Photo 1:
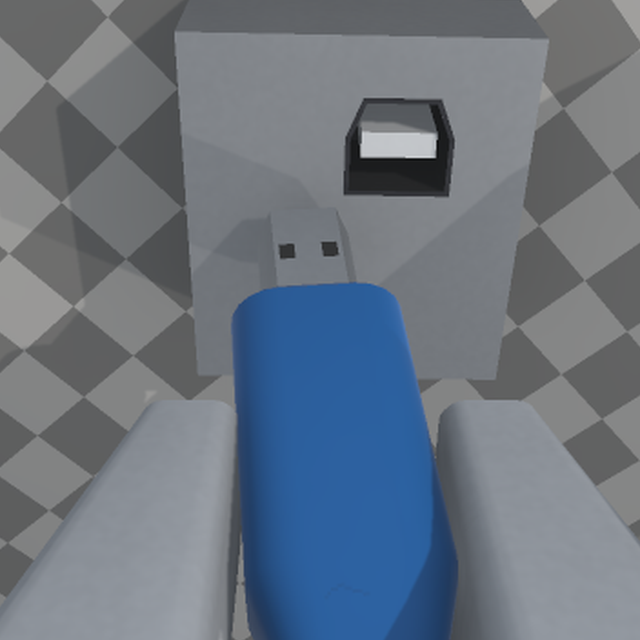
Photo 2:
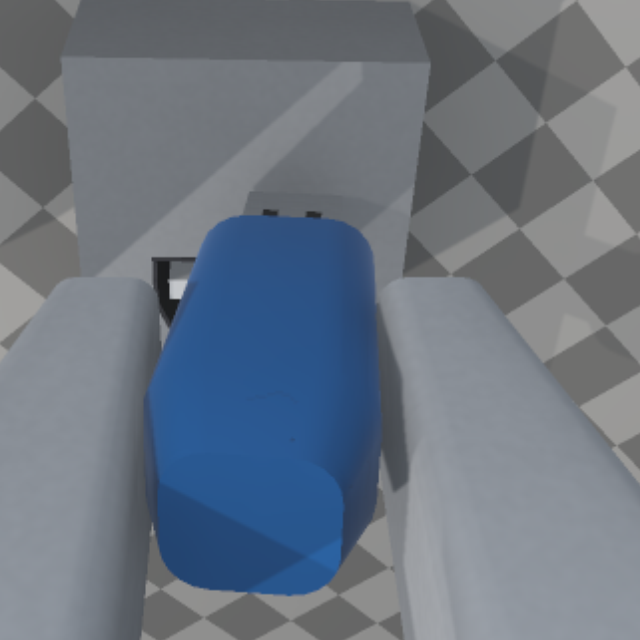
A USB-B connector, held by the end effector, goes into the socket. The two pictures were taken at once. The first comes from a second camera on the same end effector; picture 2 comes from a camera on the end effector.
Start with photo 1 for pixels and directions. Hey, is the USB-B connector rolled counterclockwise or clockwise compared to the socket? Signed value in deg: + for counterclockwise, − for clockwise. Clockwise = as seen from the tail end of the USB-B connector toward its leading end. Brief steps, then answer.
Across its leading end, its midline runs from [257, 243] to [347, 238]
Matched to the socket, that would run from [257, 242] to [347, 238]
So it's rolled about 1° counterclockwise
Answer: 1
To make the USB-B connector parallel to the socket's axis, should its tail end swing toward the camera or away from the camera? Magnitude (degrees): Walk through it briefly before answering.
If it were straight, the USB-B connector would be seen about 27° from end-on
It's seen about 39° from end-on
Its tail end leans 39 - 27 = 12° away from the camera, so its leading end points toward the camera
Answer: Toward, 12°
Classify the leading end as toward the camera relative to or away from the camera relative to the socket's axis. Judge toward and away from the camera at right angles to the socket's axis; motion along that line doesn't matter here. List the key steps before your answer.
Photo 1: leading end at [302, 240], socket at [399, 148]
Photo 2: leading end at [294, 231], socket at [202, 295]
Let g be the gap along the axis, d the offset away from photo 1's camera, and s the offset to the right in photo 1
s ≈ -8.9 mm
In photo 1 it looks 5.9 mm out along the axis: 0.37 g + 0.92 d + 0.14 s = 5.9
In photo 2 it looks -6.0 mm out along the axis: 0.61 g - 0.79 d + 0.12 s = -6.0
Solving: g = 1.3 mm, d = 7.2 mm
Answer: Away
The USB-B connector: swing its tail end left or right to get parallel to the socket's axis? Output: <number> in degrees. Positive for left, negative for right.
5
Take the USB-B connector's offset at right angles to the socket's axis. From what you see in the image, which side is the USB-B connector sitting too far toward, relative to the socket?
The left
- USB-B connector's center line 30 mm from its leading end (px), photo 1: [341, 525]
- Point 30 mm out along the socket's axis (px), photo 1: [435, 339]
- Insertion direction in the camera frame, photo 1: [0.00, -0.58, 0.81]
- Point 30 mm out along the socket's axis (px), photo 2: [188, 556]
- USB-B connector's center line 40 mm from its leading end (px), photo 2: [252, 505]
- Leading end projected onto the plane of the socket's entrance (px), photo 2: [293, 223]
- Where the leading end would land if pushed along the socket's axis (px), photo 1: [302, 234]
